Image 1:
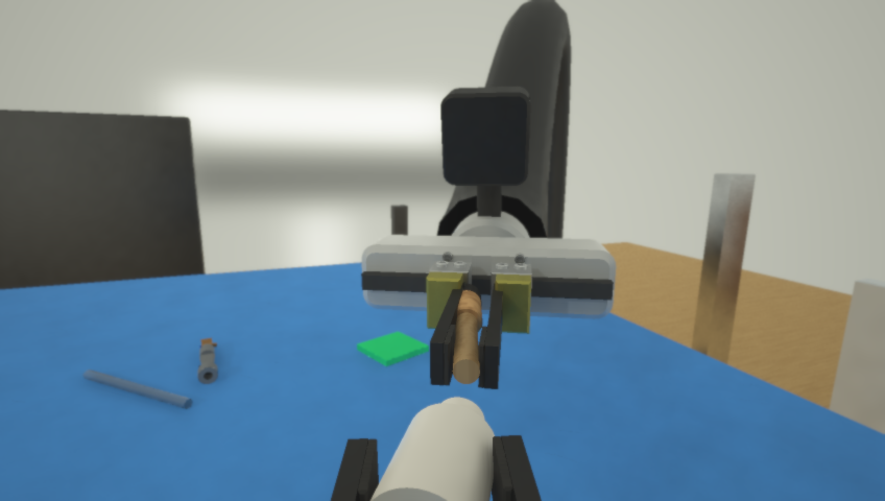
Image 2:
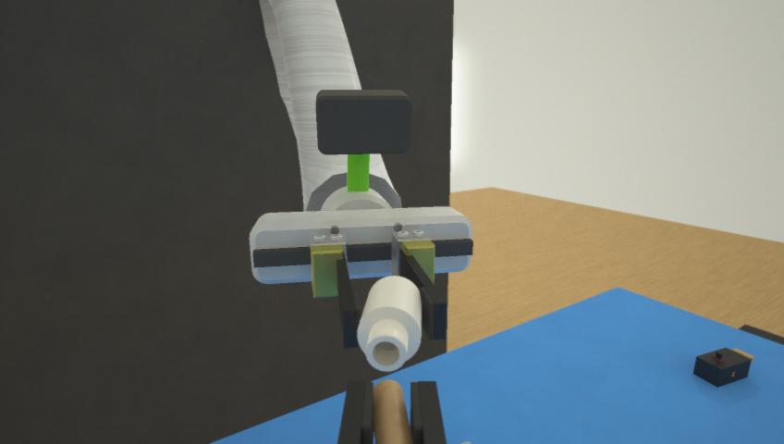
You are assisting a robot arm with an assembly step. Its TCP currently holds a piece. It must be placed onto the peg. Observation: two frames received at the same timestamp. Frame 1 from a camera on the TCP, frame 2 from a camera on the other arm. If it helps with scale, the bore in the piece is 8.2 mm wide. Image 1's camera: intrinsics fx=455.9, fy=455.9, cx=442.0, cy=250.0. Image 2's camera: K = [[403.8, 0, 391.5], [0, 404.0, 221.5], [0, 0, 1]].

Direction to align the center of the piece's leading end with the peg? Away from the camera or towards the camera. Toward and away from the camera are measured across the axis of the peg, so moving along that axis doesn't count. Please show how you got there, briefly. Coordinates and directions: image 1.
Image 1: leading end at (460, 419), peg at (466, 371)
Image 2: leading end at (385, 353), peg at (387, 393)
Let g be the gap along the axis, d the offset away from image 1's camera, and s the offset to the right in image 1
s ≈ -1.4 mm
In image 1 it looks 11.3 mm out along the axis: 0.46 g + 0.89 d + 0.01 s = 11.3
In image 2 it looks 10.8 mm out along the axis: 0.6 g - 0.8 d + 0.08 s = 10.8
Solving: g = 20.8 mm, d = 2.0 mm
Final answer: Towards
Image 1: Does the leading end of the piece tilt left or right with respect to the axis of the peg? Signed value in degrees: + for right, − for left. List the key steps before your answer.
Leading end at (460, 419)
20 mm back along its center line: (441, 475)
If it were straight, that would be at (458, 477)
The difference has a component of 17.6 px left
At about 4.98 px/mm, that's 17.6 / 4.98 = 3.5 mm
Its rear end leans asin(3.5 / 20) = 10° that way, so its leading end points right
Final answer: 10
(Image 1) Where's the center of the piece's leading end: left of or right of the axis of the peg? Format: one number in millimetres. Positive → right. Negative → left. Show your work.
Leading end at (460, 419), peg at (466, 371)
Gap along the axis ≈ 20.7 mm
Pushed straight on, it lands at (461, 377)
Its miss has a component of 4.8 px left
Scale that way ≈ 3.49 px/mm
Offset = 4.8 / 3.49 = 1.4 mm
Final answer: -1.4
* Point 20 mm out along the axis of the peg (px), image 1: (466, 411)
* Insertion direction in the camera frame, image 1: [0.05, -0.22, 0.97]
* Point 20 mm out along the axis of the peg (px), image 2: (381, 349)
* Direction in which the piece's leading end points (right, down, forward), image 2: [-0.08, 0.24, -0.97]
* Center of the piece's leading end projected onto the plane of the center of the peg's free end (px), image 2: (392, 400)
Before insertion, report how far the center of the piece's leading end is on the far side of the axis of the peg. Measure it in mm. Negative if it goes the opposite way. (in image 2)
2.1
